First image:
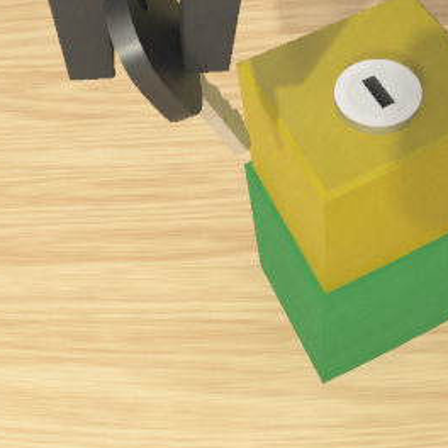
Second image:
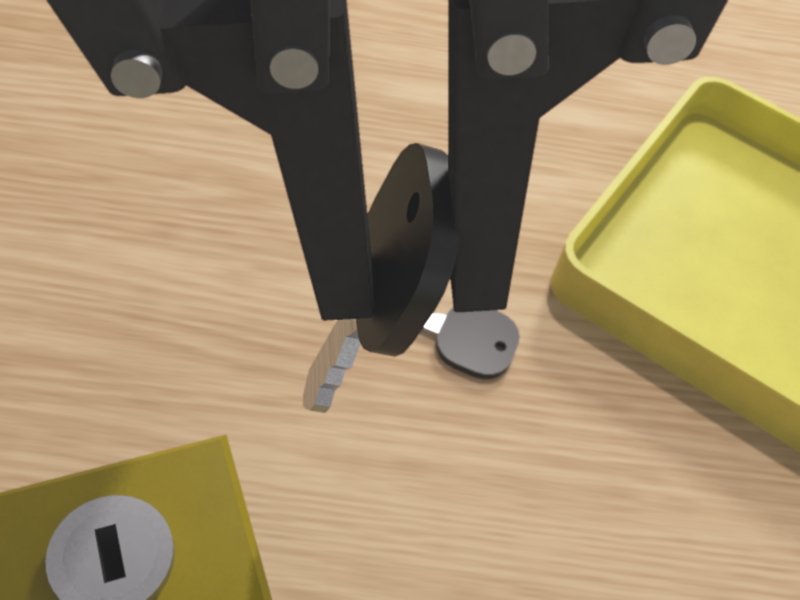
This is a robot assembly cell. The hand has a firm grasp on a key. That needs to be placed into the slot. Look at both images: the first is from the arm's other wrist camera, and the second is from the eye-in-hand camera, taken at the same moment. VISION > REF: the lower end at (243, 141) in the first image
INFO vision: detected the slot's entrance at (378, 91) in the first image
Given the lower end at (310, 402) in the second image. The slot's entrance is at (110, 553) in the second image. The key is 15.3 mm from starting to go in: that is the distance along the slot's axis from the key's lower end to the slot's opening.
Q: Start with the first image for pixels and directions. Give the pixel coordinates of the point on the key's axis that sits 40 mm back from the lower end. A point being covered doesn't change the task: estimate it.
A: (144, 20)
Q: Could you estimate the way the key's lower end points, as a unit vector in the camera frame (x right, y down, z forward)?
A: [0.47, 0.52, 0.71]
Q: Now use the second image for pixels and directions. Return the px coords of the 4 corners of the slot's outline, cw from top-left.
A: (94, 529), (115, 523), (126, 577), (104, 583)
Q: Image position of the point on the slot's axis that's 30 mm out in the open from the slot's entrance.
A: (78, 473)
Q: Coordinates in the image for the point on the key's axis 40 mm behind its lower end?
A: (411, 234)
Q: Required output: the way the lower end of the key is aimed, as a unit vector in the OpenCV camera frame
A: [-0.39, 0.62, 0.68]
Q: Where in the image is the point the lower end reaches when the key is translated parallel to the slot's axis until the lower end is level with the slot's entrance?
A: (307, 445)
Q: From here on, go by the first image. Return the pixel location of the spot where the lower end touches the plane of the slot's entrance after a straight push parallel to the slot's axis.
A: (251, 187)
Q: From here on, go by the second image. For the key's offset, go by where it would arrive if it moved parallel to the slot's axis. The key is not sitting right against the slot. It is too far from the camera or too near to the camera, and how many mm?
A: Too far from the camera, by 13.5 mm.
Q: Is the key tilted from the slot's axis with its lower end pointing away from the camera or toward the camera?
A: Toward
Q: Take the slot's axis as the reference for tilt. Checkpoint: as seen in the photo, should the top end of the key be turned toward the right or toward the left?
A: left
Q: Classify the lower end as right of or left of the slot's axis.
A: Right
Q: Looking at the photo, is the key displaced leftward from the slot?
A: No
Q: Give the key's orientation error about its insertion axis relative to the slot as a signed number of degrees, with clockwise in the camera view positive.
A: 17°
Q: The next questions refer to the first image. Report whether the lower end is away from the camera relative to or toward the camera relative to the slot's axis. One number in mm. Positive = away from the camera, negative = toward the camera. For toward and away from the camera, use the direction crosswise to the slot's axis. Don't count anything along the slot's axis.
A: -23.4
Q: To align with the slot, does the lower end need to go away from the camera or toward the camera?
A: Away
